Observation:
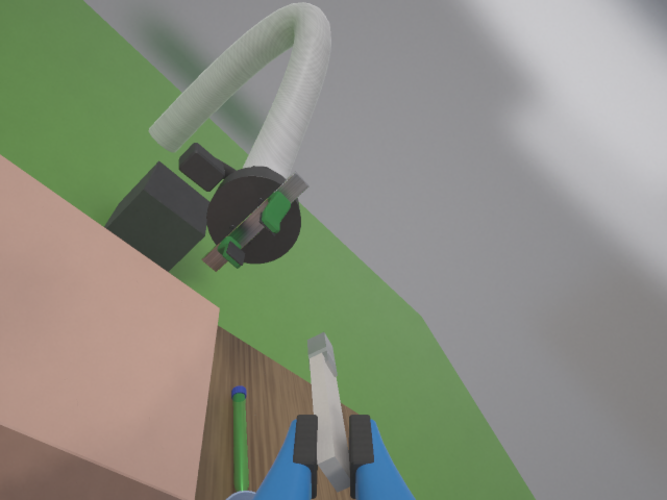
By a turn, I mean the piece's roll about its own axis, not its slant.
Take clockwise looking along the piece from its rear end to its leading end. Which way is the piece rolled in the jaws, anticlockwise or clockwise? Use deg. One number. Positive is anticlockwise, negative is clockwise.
+26

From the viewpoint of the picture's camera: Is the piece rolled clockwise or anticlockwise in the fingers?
anticlockwise

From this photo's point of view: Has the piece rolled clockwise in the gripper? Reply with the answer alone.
no
